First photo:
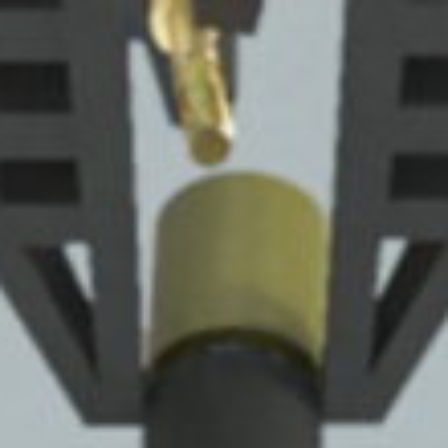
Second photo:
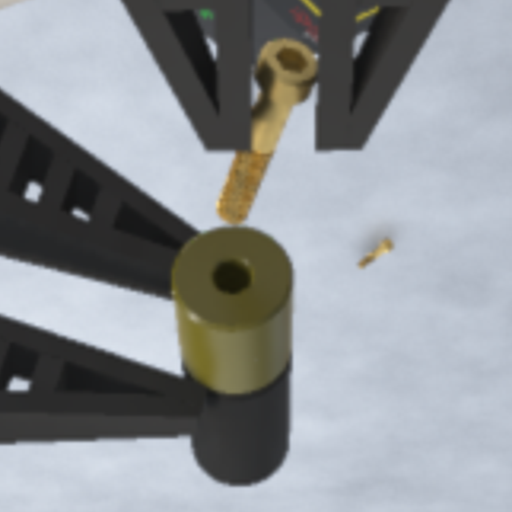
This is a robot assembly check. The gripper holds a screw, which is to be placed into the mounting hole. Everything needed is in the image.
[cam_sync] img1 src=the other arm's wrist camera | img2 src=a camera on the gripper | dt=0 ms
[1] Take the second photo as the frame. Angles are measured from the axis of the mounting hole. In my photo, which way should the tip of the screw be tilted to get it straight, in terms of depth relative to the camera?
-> Away from the camera
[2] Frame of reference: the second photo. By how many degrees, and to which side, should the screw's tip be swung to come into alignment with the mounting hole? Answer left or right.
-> 17 degrees, right
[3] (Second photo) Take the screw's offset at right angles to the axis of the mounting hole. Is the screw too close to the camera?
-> No.
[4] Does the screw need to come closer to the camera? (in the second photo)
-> Yes.
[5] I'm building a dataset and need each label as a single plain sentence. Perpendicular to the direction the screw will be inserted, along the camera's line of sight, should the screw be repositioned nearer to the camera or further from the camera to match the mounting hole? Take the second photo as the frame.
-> It should be repositioned nearer to the camera.
